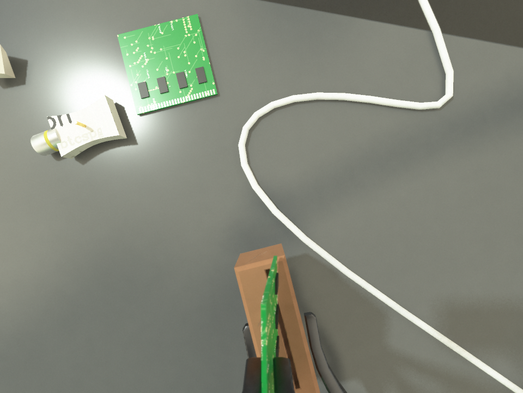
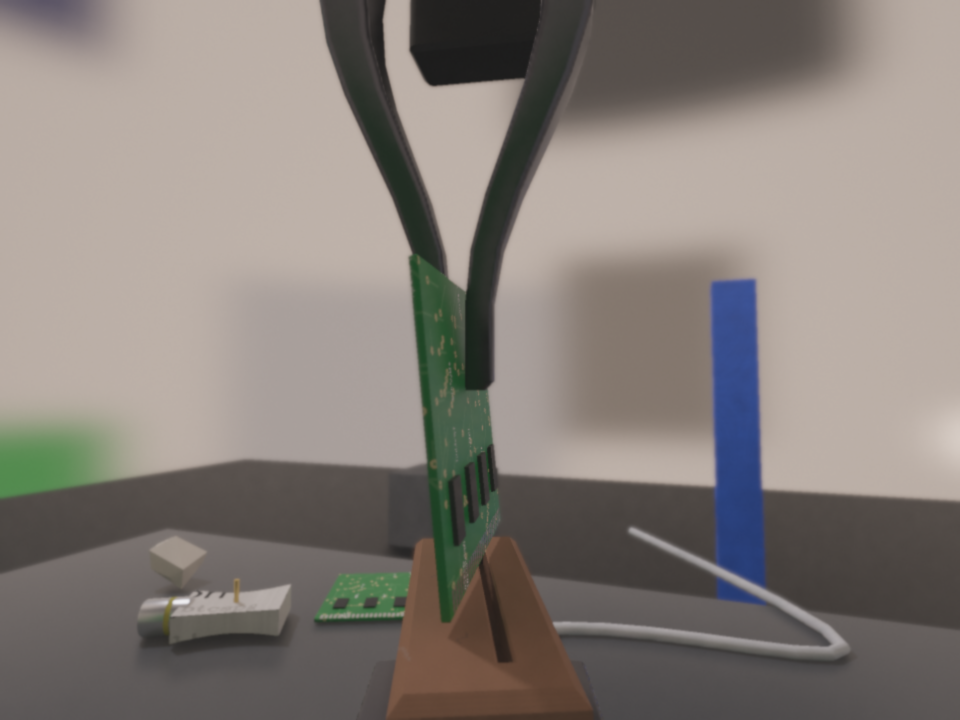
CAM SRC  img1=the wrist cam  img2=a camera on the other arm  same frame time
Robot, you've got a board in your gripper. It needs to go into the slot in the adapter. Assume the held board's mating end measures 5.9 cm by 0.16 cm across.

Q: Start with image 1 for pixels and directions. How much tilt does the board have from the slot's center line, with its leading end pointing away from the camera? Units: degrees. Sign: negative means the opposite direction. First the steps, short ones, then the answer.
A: If it were straight, the board would be seen about 23° from end-on
It's seen about 24° from end-on
Its tail end leans 24 - 23 = 1° further from the camera, so its leading end points nearer to the camera
Answer: -1
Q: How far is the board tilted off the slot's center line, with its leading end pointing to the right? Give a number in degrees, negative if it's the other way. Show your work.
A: Leading end at (276, 317)
50 mm back along its center line: (267, 389)
If it were straight, that would be at (281, 386)
The difference has a component of 14.8 px to the left
At about 3.27 px/mm, that's 14.8 / 3.27 = 4.5 mm
Its tail end leans asin(4.5 / 50) = 5° that way, so its leading end points to the right
Answer: 5
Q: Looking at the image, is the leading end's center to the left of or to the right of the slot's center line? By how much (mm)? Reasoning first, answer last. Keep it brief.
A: Leading end at (276, 317), slot at (282, 329)
Gap along the axis ≈ 2.4 mm
Pushed straight in, it lands at (276, 315)
Its miss has a component of 5.2 px to the left
Scale that way ≈ 2.07 px/mm
Offset = 5.2 / 2.07 = 2.5 mm
Answer: 2.5 mm left
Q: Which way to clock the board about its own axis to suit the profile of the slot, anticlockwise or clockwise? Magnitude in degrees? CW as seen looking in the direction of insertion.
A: 14 degrees anticlockwise
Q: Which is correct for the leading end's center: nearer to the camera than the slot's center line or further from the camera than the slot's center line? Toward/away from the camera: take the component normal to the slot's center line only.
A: nearer
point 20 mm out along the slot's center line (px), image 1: (285, 351)
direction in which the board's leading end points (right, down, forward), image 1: [0.10, -0.03, 0.99]
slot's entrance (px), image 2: (488, 583)
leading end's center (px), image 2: (478, 559)
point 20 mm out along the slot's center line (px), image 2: (487, 480)
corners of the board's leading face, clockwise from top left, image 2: (494, 522), (500, 521), (452, 620), (442, 620)
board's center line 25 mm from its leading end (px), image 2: (467, 440)
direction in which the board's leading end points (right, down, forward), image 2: [0.09, 0.99, -0.04]
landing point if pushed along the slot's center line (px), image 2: (478, 570)
